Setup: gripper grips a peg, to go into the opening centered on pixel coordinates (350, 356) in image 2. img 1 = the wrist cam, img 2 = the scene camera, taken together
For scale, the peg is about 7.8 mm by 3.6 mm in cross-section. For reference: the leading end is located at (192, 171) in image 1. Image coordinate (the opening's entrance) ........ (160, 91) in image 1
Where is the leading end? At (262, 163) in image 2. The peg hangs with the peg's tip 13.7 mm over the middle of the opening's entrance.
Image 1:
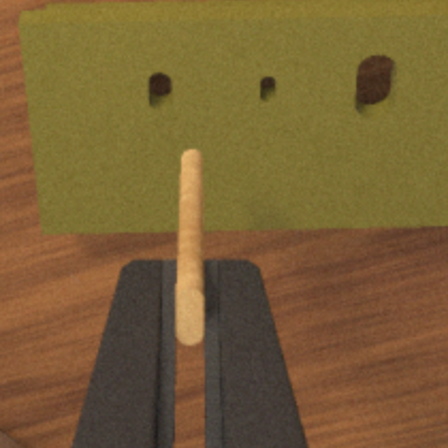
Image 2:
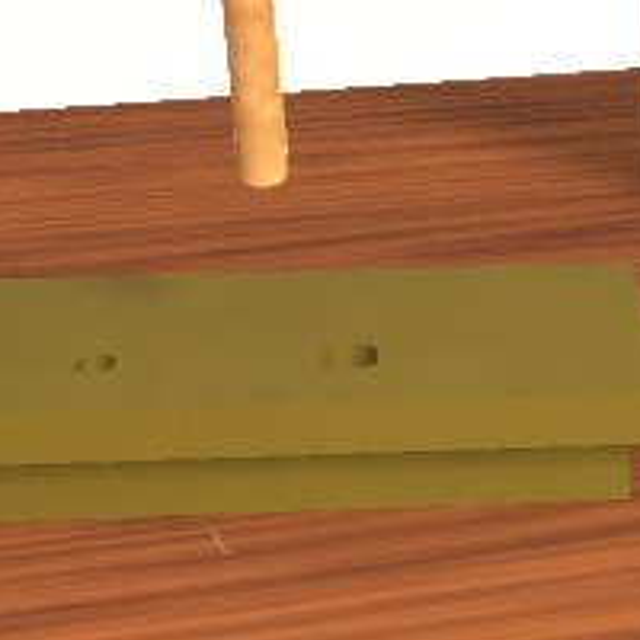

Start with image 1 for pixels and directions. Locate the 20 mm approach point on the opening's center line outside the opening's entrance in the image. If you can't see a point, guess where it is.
(156, 177)
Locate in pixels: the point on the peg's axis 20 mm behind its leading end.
(191, 240)
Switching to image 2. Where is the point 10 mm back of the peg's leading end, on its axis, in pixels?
(251, 37)
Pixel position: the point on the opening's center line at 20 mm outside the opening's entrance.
(330, 86)
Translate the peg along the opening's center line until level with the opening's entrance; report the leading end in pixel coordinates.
(277, 344)
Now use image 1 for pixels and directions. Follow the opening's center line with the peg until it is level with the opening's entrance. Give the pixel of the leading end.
(192, 114)
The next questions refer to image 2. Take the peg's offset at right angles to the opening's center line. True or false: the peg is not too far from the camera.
False
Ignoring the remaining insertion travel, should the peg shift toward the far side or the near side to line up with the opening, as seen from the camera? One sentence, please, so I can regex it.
It should shift toward the near side.
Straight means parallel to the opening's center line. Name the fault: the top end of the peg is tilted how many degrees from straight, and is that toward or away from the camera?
17 degrees toward the camera
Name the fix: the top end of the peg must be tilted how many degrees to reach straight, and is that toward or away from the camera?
17 degrees away from the camera
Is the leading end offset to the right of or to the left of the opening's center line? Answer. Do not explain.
left
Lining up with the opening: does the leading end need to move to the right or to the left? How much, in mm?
right, 5.5 mm
